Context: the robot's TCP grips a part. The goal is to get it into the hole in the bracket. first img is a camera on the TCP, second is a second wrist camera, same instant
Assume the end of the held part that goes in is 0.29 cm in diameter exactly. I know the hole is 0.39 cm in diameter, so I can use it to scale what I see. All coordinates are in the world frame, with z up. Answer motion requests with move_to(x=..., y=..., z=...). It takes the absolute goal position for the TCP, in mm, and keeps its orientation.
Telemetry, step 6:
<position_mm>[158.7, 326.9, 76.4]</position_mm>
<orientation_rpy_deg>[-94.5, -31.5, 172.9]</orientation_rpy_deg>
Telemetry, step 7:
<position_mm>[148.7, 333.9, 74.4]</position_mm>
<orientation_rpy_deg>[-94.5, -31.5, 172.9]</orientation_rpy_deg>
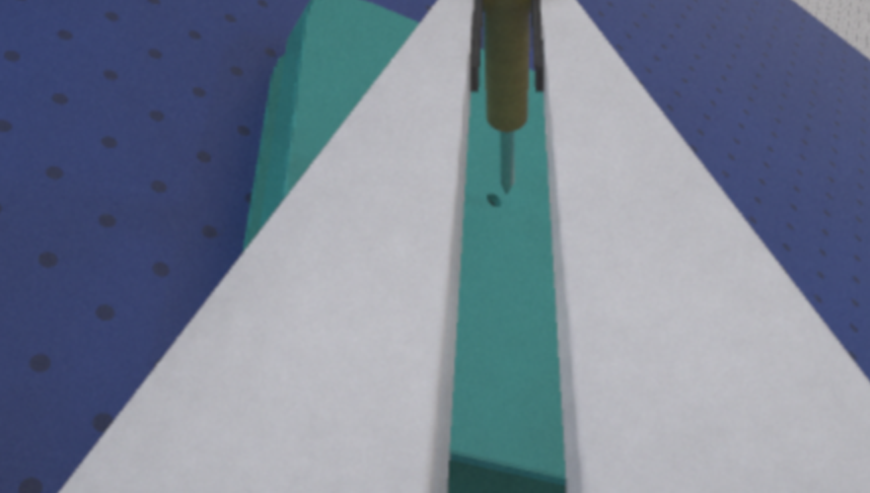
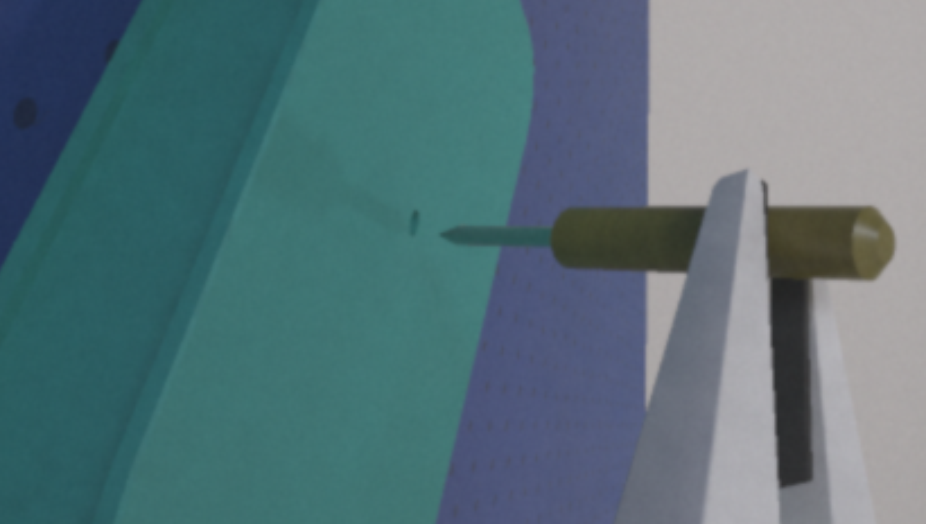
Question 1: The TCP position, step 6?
[158.7, 326.9, 76.4]
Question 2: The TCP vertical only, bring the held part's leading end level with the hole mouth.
move_to(x=148.7, y=333.9, z=70.3)
